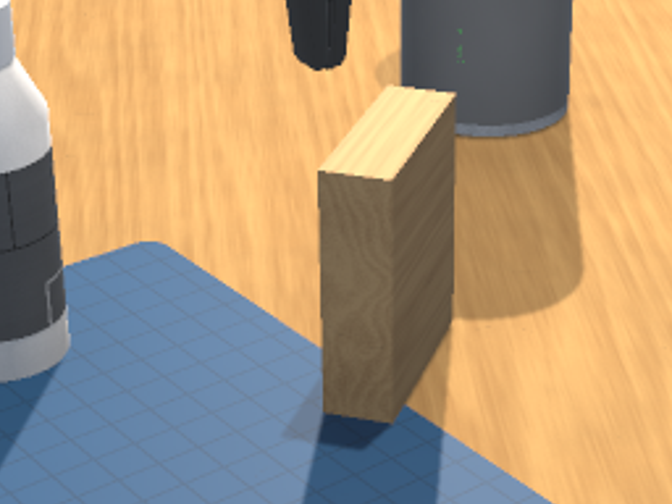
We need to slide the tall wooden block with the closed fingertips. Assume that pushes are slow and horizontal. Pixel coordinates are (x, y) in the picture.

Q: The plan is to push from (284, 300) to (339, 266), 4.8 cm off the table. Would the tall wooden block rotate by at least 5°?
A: No
